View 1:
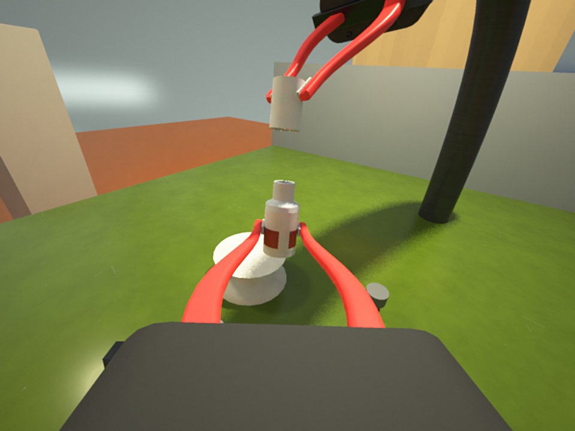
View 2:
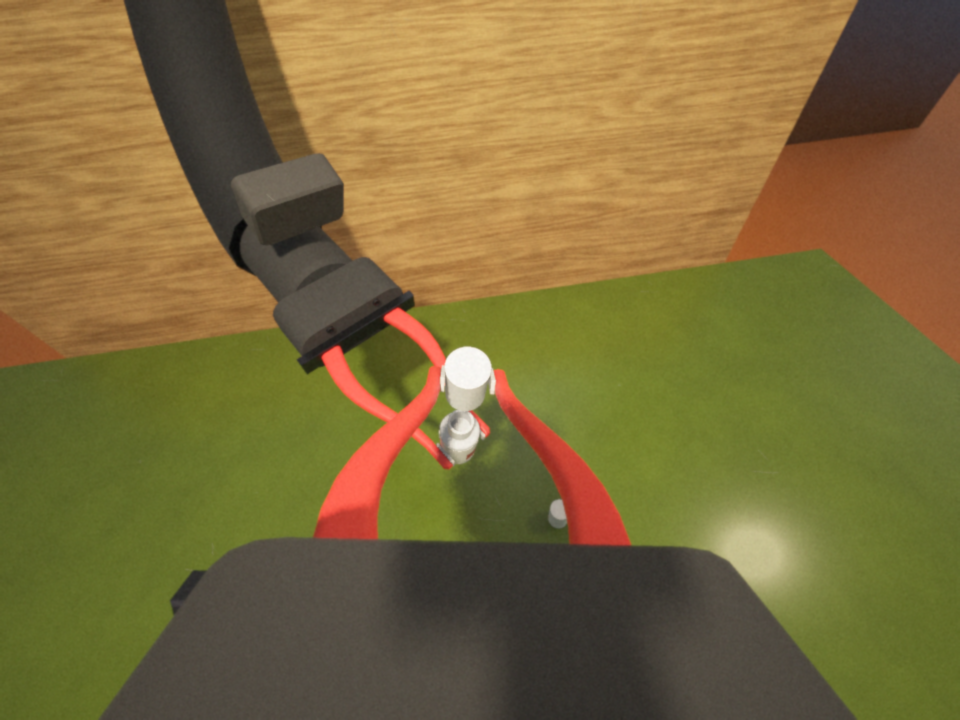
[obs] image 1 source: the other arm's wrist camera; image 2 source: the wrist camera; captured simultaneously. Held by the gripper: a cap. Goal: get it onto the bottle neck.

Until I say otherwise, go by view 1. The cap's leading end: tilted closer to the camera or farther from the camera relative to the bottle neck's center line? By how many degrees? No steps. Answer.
0 degrees
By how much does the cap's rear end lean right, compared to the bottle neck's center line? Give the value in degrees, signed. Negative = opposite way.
+1
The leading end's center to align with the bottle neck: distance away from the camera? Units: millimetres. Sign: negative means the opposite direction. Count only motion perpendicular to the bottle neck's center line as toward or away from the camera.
+2.1
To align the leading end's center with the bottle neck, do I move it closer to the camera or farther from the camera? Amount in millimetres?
Farther, 2.1 mm
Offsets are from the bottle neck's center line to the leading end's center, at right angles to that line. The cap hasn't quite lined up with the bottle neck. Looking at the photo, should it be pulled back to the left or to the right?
It should be pulled back to the right.
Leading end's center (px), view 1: [284, 130]
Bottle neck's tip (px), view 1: [284, 182]
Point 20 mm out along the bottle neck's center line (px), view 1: [287, 148]
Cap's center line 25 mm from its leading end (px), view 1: [289, 82]
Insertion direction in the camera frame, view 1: [-0.09, 0.96, 0.27]
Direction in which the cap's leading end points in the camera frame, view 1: [-0.10, 0.96, 0.26]
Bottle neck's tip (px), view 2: [460, 421]
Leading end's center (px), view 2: [465, 392]
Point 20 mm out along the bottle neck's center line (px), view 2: [462, 407]
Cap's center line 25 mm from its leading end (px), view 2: [468, 368]
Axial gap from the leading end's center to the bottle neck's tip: 30.3 mm
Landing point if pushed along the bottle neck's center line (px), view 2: [462, 415]
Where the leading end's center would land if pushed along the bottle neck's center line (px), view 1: [280, 182]
